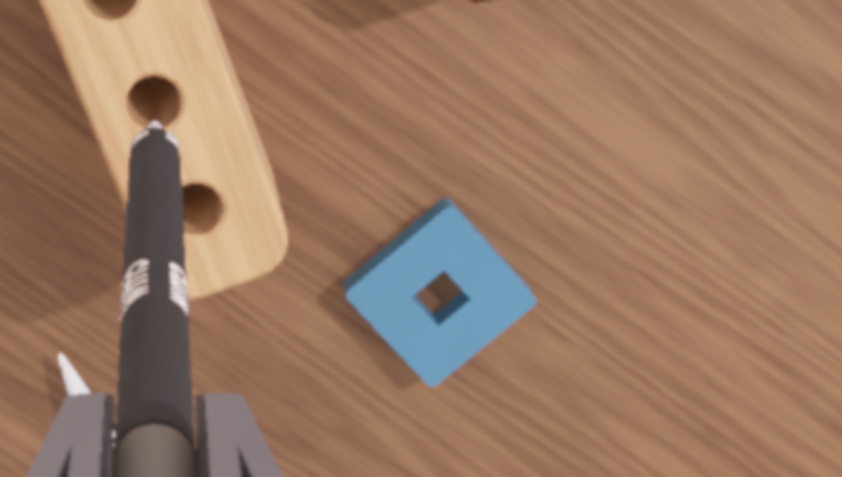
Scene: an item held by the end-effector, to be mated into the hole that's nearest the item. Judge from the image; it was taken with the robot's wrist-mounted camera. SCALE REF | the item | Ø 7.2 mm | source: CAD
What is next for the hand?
It's lined up and straight, so guide it straight in.
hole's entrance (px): (153, 103)
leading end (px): (154, 123)
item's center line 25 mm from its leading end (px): (154, 168)
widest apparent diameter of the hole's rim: 56 px
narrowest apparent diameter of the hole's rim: 55 px
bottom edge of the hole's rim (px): (153, 131)
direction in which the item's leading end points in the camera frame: [0.00, -0.36, 0.93]

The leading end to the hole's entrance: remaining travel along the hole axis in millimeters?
Unclear when looking along the axis: about 1 to 31 mm. A side view would help.
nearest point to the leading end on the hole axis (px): (154, 122)
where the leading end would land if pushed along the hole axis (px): (154, 104)
